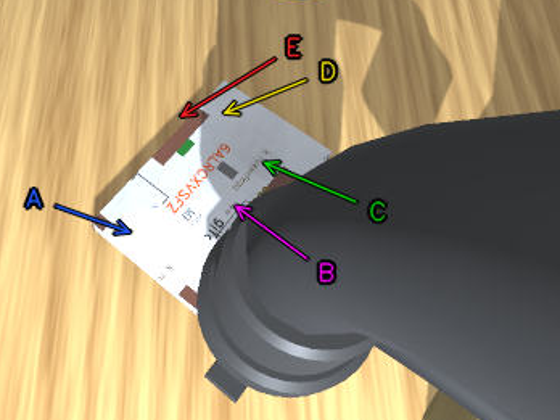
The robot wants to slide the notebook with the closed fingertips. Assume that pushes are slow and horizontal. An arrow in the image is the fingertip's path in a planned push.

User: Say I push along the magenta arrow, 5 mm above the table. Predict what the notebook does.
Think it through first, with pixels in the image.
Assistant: The push goes from (307, 258) to (236, 206).
In the image, it goes mostly left.
The center of mass is at (214, 189).
The push's line passes through the center of mass.
Pushing left, through the center of mass, slides it with almost no turn.
Answer: It slides along with almost no turn.
